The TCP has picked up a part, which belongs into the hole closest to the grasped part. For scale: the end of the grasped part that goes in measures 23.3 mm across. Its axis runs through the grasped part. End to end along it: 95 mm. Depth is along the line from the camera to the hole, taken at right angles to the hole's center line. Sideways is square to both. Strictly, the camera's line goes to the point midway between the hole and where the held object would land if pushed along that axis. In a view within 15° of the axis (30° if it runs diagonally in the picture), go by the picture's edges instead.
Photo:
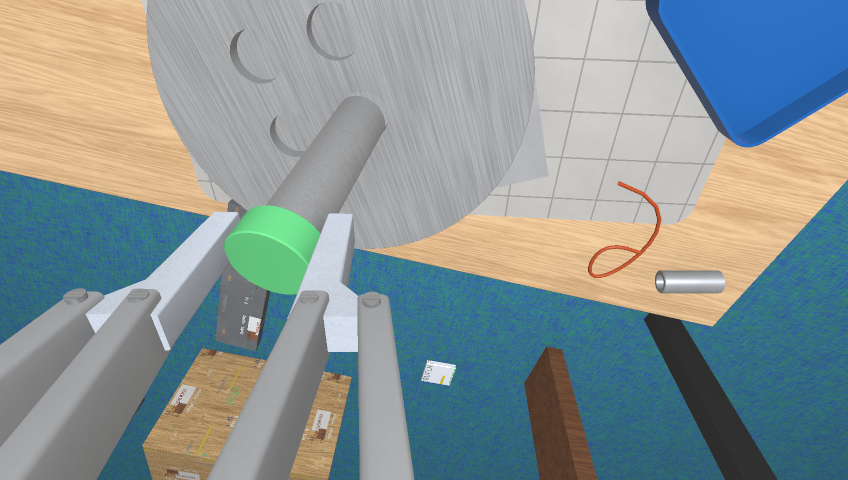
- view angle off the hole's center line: 22°
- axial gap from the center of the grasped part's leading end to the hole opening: 4 mm
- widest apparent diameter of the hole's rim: 50 px
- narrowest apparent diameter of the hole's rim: 45 px
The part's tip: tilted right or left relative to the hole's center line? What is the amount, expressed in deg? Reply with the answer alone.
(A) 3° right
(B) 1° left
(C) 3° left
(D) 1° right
A
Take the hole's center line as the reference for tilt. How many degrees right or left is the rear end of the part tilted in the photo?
3° left.
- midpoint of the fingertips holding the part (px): (285, 227)
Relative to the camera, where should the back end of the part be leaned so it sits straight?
Toward the camera
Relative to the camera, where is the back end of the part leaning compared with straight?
Away from the camera
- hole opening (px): (364, 116)
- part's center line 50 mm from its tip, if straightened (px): (339, 161)
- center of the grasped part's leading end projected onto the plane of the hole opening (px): (364, 114)
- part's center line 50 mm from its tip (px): (322, 180)
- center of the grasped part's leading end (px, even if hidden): (362, 117)
